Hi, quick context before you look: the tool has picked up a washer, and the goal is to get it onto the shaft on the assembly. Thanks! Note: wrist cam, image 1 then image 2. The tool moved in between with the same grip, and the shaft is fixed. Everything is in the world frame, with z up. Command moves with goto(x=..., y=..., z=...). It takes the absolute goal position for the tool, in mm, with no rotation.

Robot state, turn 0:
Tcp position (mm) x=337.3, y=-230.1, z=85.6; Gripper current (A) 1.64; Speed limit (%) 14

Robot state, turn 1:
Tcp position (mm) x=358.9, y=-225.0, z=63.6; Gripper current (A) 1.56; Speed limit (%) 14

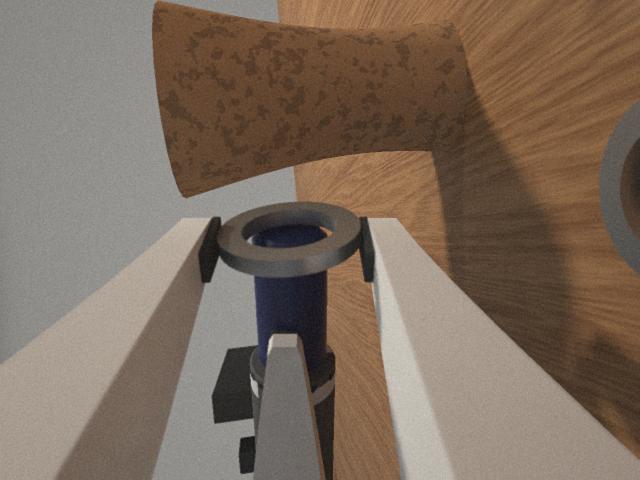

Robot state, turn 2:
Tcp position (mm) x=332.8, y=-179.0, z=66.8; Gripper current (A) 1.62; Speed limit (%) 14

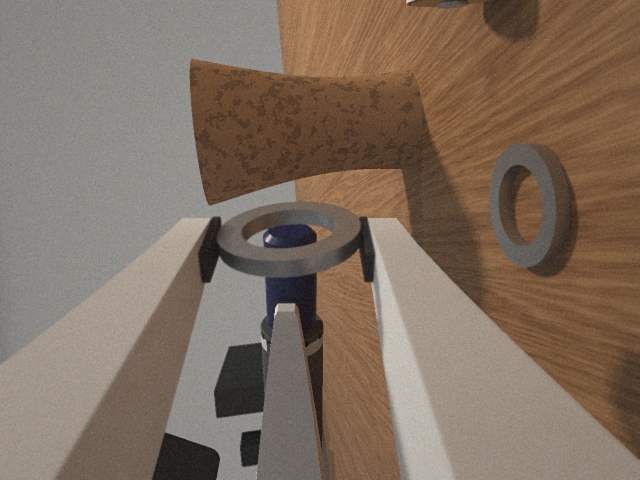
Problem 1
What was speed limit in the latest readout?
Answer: 14%
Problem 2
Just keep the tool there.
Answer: goto(x=332.8, y=-179.0, z=66.8)
